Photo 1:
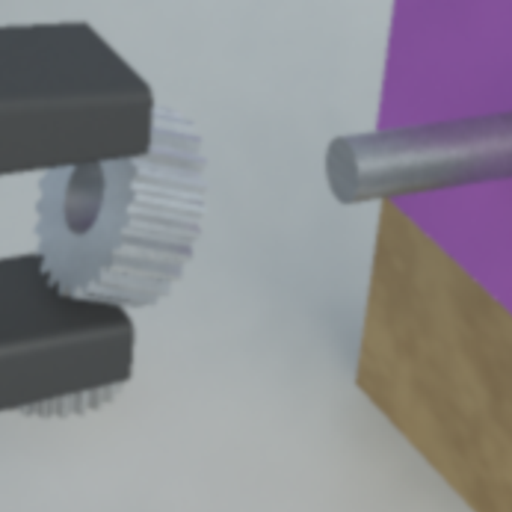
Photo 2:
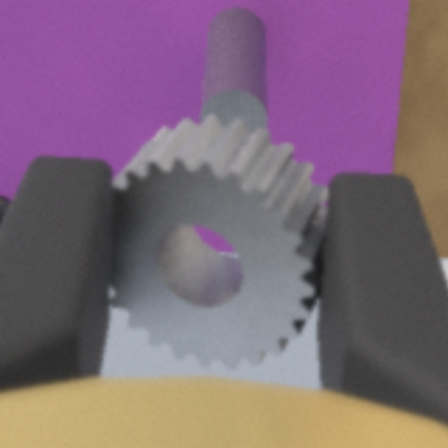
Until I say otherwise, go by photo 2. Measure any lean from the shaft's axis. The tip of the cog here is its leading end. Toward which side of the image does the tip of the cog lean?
Right
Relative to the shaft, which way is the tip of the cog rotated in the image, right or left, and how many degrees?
Right, 19 degrees
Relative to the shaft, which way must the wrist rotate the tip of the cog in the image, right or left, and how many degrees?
Left, 19 degrees
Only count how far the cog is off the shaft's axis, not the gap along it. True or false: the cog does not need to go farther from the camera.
False
